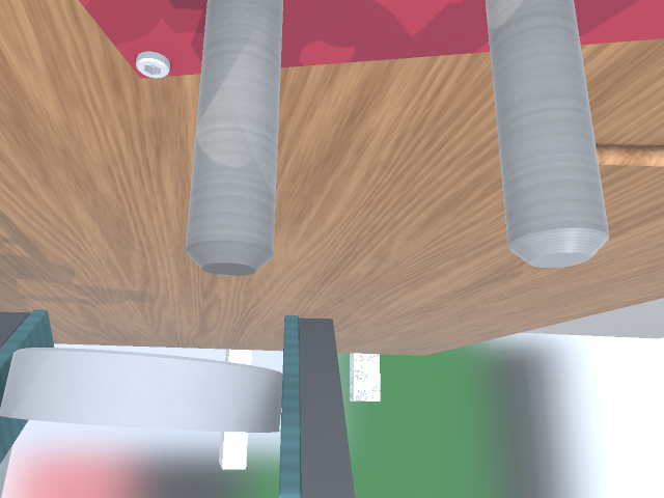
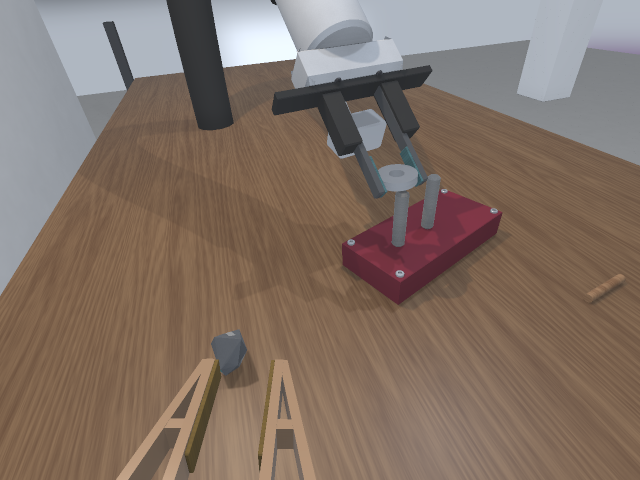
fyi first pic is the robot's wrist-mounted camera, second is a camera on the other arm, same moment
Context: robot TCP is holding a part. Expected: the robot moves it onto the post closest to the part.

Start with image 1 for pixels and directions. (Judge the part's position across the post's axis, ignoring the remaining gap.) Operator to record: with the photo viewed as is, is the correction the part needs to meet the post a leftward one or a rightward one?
Rightward
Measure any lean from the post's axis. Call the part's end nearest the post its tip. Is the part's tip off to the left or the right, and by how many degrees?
The right, 3°
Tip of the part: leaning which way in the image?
Right
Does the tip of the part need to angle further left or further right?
Further left
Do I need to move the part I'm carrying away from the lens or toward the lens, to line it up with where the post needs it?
I need to move it toward the lens.
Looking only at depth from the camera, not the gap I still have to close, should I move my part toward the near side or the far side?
Toward the near side.
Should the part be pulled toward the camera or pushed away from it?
pulled
